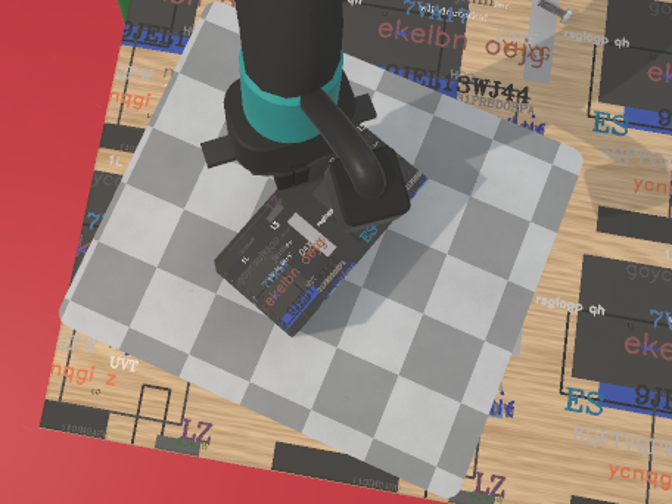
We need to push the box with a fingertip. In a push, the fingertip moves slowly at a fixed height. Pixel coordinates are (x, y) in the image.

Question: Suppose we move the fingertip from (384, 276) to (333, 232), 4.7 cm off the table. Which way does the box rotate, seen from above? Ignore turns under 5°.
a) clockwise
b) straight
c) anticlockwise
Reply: b
